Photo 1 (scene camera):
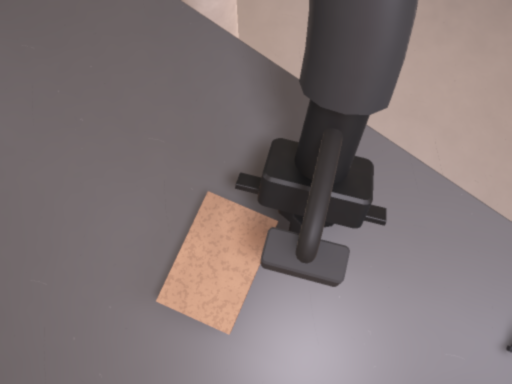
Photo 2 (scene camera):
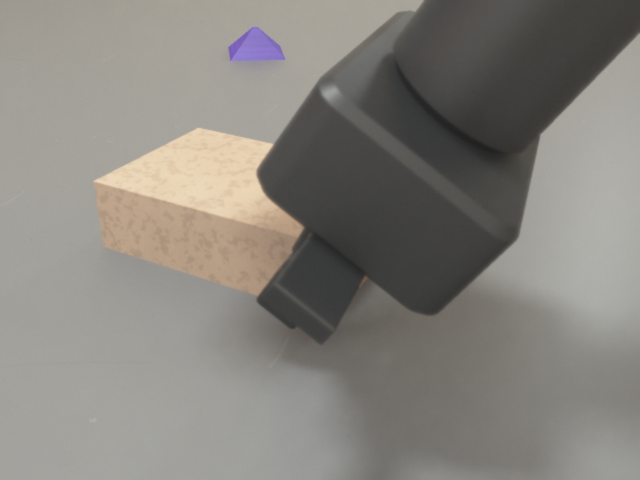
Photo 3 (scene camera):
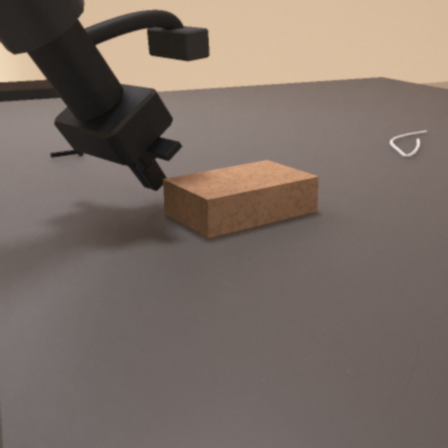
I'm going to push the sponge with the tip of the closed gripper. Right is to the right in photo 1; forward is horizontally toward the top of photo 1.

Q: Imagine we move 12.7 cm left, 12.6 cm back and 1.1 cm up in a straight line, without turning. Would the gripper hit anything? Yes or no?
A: Yes
